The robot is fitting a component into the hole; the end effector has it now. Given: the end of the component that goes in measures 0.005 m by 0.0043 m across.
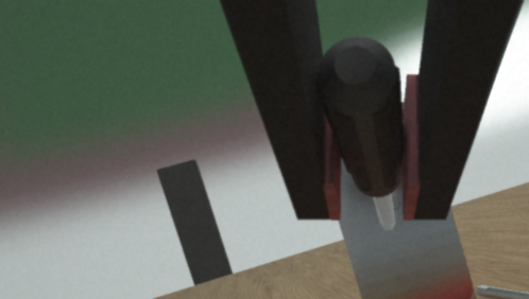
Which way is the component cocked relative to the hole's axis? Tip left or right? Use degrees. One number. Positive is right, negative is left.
+2
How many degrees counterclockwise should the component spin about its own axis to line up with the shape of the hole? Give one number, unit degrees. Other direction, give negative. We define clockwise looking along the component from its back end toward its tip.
+16
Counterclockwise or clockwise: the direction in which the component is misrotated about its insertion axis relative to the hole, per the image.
clockwise
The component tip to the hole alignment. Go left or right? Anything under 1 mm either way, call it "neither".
Right
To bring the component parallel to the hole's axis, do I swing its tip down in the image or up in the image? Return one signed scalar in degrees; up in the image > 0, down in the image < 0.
+15
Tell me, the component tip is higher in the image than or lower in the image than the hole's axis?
Lower
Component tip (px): x=388, y=223
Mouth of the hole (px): x=392, y=203
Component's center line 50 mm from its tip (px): x=380, y=185
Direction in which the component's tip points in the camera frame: [0.07, 0.15, 0.99]
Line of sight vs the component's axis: 11 deg
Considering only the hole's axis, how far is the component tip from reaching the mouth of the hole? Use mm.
Hard to tell when looking along the axis: roughly 0 to 19 mm. A look from the side would help.
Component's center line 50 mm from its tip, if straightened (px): x=386, y=236
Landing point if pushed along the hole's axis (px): x=388, y=222
